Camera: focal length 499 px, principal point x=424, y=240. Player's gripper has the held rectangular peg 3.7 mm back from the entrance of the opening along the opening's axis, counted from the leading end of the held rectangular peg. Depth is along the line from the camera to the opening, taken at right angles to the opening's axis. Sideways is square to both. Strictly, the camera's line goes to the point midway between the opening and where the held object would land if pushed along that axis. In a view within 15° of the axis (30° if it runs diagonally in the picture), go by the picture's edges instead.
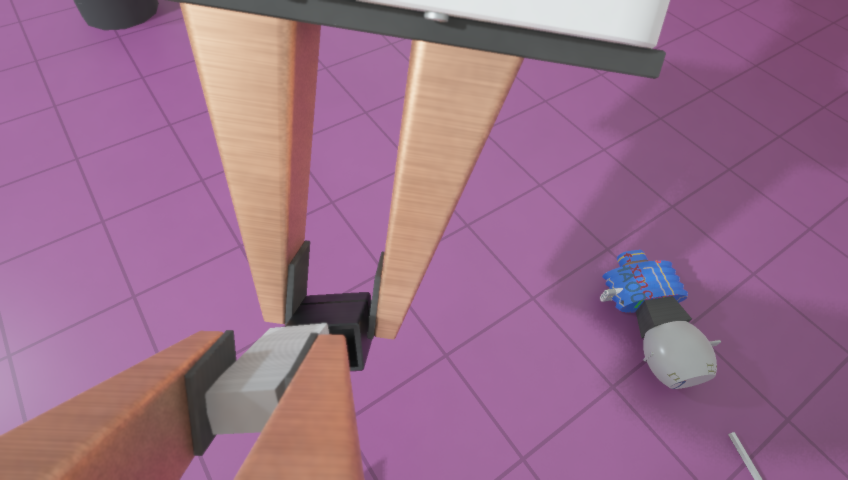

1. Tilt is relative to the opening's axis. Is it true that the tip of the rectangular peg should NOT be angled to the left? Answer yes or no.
no

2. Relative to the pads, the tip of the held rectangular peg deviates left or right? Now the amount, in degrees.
6 degrees right

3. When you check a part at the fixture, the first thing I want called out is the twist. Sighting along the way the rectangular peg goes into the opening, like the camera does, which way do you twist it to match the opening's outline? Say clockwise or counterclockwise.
clockwise

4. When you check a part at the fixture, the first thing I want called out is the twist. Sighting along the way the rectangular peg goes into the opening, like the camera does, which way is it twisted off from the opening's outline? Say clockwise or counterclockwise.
counterclockwise

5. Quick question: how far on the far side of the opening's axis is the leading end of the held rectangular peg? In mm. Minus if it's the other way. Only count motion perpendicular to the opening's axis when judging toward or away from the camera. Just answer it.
-1

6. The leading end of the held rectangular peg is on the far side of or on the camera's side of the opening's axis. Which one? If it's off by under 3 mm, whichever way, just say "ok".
ok

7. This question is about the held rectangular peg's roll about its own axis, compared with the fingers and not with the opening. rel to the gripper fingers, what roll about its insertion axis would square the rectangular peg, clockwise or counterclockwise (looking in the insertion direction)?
clockwise

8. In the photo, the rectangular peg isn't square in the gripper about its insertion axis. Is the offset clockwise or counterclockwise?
Counterclockwise

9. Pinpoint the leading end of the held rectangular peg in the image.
x=301, y=342

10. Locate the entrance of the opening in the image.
x=323, y=349

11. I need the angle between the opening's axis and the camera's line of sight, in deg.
31

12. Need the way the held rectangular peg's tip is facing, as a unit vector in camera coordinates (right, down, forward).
[0.14, -0.25, 0.96]

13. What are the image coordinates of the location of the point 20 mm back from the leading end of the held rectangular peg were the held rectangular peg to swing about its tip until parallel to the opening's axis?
x=277, y=384

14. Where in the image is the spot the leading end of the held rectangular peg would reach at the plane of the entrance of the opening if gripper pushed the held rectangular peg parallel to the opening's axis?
x=305, y=335
